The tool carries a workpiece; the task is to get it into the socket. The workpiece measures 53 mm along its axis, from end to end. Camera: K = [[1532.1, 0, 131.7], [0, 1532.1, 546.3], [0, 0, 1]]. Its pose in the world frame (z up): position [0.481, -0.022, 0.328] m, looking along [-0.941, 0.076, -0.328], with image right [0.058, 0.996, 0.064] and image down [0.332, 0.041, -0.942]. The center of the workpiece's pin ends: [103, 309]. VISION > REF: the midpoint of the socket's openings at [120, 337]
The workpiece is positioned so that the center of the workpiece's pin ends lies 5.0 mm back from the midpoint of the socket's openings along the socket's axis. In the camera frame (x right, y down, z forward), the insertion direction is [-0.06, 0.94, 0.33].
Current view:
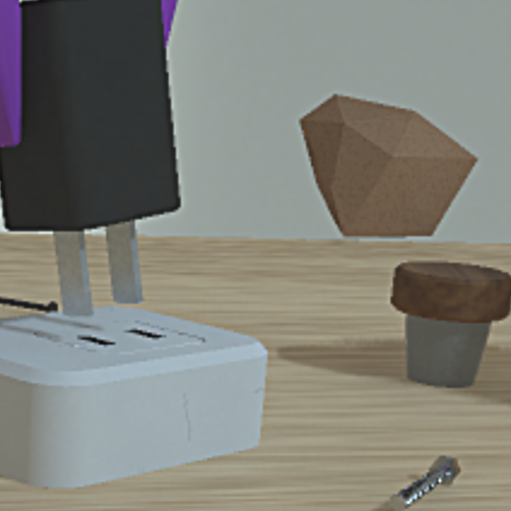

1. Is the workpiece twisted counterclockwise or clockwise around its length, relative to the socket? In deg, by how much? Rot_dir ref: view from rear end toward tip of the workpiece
0°

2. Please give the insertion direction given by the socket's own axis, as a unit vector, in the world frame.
[0.00, 0.00, -1.00]

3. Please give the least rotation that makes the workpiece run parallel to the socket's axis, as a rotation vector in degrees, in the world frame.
[-10, 2, 0]

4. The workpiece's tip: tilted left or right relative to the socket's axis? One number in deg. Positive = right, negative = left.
10

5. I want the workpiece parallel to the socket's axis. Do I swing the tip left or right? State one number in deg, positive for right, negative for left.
-10
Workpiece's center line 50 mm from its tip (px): [70, 18]
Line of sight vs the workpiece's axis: 81°
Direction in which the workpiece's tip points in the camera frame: [0.11, 0.95, 0.30]
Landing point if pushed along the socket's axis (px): [102, 337]
